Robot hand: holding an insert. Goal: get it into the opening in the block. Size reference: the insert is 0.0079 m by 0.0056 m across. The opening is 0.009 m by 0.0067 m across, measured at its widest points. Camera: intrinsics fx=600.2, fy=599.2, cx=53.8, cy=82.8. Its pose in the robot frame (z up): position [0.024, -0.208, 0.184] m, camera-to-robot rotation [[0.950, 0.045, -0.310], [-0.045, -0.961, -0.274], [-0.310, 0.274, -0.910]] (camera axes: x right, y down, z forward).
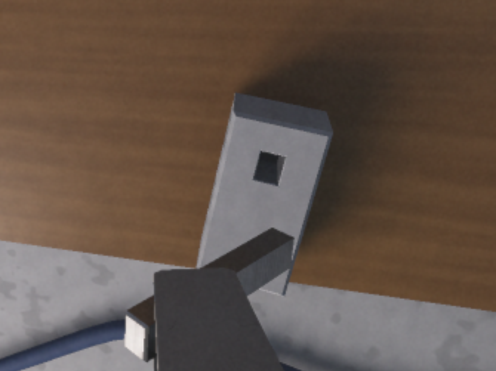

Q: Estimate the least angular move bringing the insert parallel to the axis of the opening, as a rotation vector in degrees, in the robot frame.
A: [1, 34, 0]

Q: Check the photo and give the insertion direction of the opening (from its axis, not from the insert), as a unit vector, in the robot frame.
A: [0.00, 0.00, -1.00]

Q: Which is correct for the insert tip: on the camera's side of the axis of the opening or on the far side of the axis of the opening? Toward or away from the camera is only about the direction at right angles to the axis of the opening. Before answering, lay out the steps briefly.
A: Leading end at [282, 246], opening at [269, 168]
Gap along the axis ≈ 33.8 mm
Pushed straight in, it lands at [278, 183]
Its miss has a component of 15.4 px away from the camera
Scale that way ≈ 3.29 px/mm
Offset = 15.4 / 3.29 = 4.7 mm
Answer: Far side

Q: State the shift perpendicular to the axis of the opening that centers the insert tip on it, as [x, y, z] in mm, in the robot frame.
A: [-2.5, 4.5, 0.0]

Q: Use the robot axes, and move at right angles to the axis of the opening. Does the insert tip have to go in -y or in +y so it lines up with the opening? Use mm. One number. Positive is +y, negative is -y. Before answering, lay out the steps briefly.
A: Move right ≈ -2.0 mm, along [1.00, 0.10, 0.00]
Move away from the camera ≈ -4.7 mm, along [0.10, -1.00, 0.00]
y: -2.0 × 0.1 + -4.7 × -1.0 = 4.5 mm
Answer: 4.5

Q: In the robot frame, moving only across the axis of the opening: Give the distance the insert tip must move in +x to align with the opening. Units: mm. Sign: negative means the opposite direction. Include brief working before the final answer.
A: Move right ≈ -2.0 mm, along [1.00, 0.10, 0.00]
Move away from the camera ≈ -4.7 mm, along [0.10, -1.00, 0.00]
x: -2.0 × 1.0 + -4.7 × 0.1 = -2.5 mm
Answer: -2.5

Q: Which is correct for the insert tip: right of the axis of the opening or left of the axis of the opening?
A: Right

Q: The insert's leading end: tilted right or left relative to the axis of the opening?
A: Right

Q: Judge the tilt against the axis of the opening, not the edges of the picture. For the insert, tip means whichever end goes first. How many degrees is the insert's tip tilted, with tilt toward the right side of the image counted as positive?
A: 33°

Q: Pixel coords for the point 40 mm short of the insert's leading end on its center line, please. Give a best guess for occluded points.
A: [164, 319]

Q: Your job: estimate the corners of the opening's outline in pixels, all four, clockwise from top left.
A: [260, 151], [286, 157], [278, 185], [253, 179]

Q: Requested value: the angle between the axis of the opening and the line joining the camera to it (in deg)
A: 24°

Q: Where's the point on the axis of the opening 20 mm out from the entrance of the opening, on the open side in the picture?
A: [270, 200]

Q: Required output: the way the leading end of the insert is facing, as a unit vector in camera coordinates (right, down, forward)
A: [0.79, -0.18, 0.59]

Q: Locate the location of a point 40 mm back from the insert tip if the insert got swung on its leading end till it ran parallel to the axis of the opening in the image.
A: [290, 370]
